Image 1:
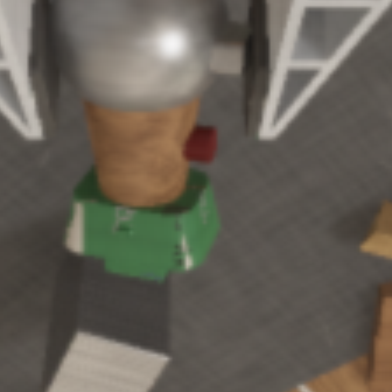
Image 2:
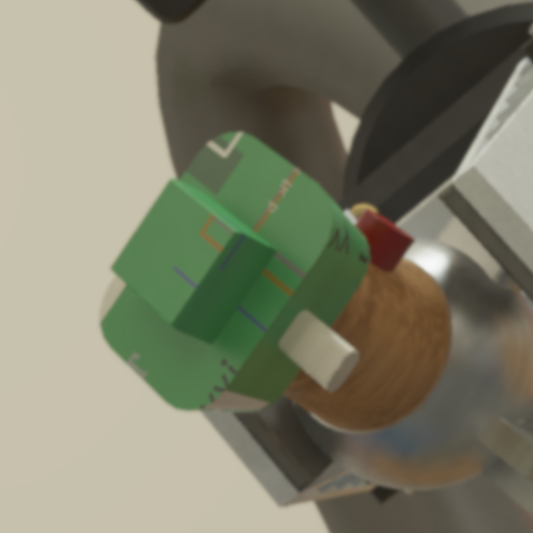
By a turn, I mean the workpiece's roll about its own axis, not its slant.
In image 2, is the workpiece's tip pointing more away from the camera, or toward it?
Toward
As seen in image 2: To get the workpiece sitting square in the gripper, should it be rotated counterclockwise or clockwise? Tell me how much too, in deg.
Clockwise, 18 deg
